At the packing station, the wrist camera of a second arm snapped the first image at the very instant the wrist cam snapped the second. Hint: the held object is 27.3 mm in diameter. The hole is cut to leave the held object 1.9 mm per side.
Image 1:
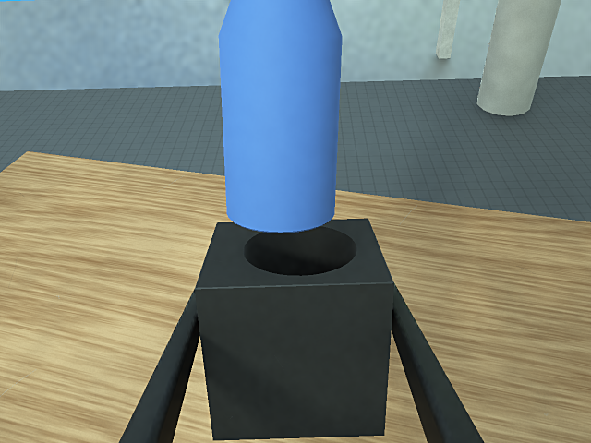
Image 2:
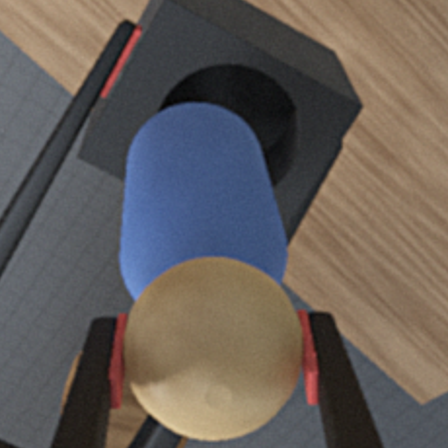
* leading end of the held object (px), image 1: [280, 212]
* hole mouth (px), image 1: [299, 247]
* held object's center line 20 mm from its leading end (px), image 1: [280, 134]
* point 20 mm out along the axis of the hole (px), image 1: [298, 178]
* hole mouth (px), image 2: [227, 135]
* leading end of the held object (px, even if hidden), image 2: [195, 167]
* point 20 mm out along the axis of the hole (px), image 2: [230, 168]
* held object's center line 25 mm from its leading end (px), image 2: [200, 216]
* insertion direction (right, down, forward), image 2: [-0.01, -0.36, 0.93]
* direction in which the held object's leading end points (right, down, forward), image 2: [-0.05, -0.35, 0.93]
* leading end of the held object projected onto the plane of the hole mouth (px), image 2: [195, 146]
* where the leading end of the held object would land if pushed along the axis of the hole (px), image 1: [282, 257]
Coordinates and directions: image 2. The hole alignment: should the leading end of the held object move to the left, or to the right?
right
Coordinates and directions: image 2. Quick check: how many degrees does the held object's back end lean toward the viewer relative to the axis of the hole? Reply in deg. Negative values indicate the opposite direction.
0
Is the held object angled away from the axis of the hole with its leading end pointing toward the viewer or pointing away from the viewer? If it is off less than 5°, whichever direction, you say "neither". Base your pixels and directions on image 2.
neither
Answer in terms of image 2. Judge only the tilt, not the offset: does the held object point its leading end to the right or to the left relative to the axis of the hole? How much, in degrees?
2° left
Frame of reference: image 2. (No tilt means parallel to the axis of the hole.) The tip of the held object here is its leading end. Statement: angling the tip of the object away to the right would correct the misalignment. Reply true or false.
true
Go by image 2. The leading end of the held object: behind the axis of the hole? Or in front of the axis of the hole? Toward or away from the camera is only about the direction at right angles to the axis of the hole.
behind
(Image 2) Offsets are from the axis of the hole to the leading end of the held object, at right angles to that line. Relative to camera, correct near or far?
Near
